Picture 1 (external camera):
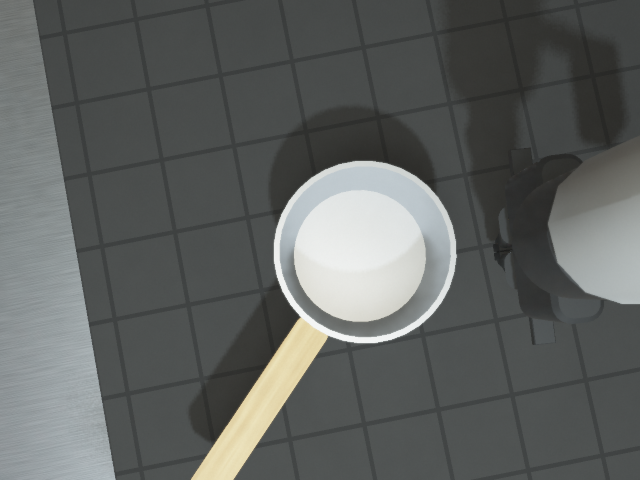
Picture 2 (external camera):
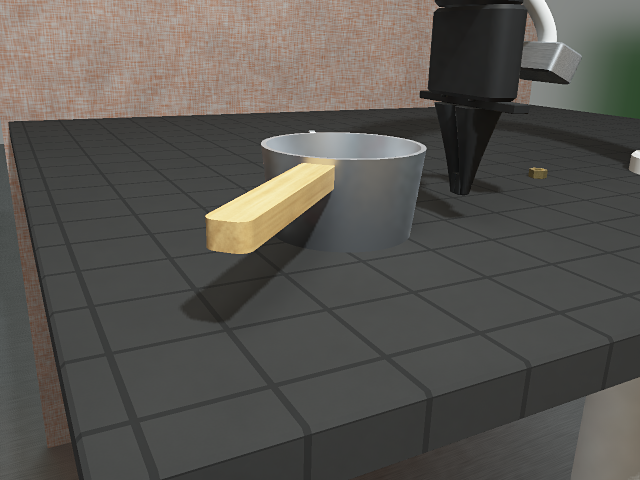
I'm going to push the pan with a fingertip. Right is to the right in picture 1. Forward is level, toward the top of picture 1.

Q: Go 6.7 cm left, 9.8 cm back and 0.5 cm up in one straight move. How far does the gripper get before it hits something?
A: All the way
